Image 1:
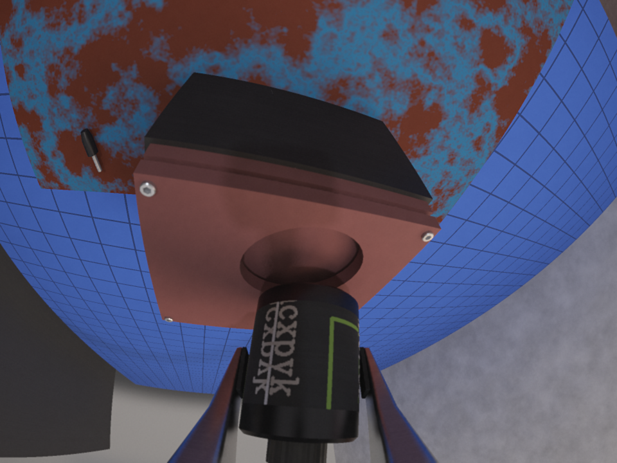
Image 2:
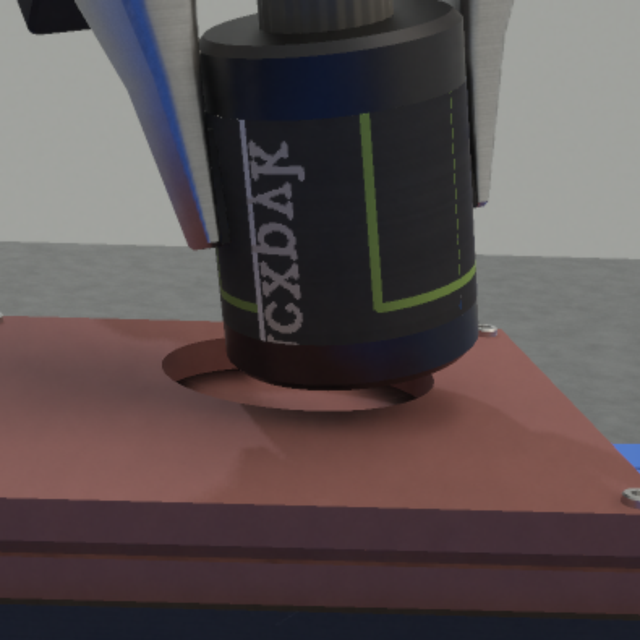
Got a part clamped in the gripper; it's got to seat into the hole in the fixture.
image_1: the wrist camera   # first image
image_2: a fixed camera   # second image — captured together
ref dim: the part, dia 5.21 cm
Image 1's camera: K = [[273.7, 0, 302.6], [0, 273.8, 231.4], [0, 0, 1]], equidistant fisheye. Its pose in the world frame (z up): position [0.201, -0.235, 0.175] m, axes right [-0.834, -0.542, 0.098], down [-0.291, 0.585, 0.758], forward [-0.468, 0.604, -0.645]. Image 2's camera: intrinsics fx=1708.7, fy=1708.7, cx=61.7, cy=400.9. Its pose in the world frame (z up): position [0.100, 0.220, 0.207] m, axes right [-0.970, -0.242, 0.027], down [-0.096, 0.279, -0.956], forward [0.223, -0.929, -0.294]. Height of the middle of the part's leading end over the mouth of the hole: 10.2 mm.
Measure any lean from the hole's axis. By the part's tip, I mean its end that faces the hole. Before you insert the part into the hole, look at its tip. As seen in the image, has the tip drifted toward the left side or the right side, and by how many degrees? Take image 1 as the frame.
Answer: The right side, 9.8 degrees
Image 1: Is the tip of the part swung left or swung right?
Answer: It's swung right.
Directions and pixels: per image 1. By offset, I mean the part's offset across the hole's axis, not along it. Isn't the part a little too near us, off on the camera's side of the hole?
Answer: No
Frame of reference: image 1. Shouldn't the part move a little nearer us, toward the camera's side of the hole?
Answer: Yes
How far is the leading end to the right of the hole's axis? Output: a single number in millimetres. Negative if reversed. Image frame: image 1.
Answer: 1
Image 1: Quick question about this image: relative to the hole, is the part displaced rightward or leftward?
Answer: It's displaced rightward.
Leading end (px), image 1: (308, 304)
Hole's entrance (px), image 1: (302, 268)
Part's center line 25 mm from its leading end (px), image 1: (304, 350)
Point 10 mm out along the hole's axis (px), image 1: (304, 286)
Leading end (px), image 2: (351, 348)
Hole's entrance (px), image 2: (296, 370)
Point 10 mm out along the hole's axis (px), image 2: (299, 326)
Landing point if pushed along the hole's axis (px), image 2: (347, 395)
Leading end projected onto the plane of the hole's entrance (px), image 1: (306, 287)
